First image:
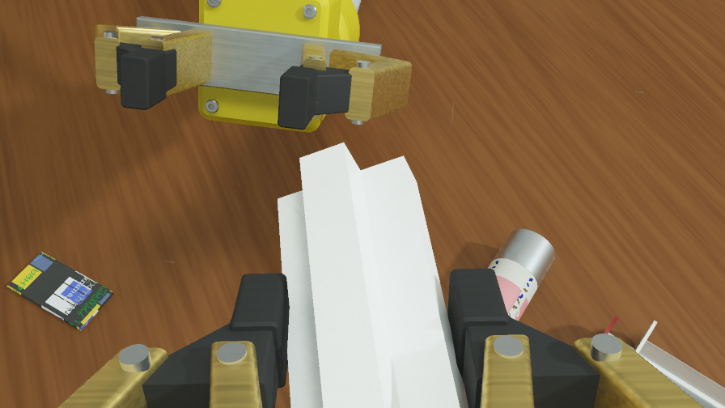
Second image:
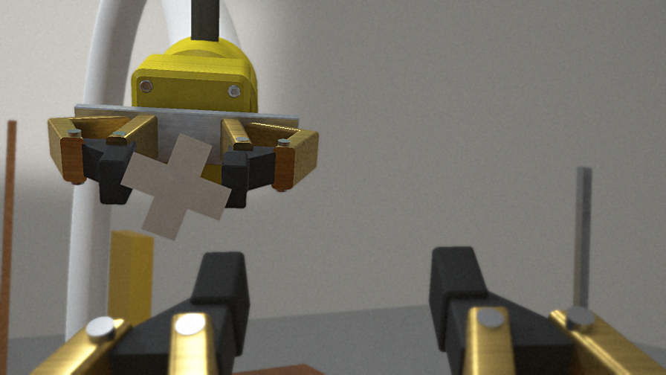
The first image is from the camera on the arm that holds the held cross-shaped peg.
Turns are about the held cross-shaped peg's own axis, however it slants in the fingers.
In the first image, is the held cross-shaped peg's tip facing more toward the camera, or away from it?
Away
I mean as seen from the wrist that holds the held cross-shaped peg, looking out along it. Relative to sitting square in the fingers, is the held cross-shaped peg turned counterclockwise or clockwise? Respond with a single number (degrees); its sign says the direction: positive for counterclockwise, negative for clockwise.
19
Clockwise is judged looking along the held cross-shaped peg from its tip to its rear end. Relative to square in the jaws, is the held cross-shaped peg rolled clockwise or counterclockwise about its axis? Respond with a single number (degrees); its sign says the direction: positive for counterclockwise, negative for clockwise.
-19
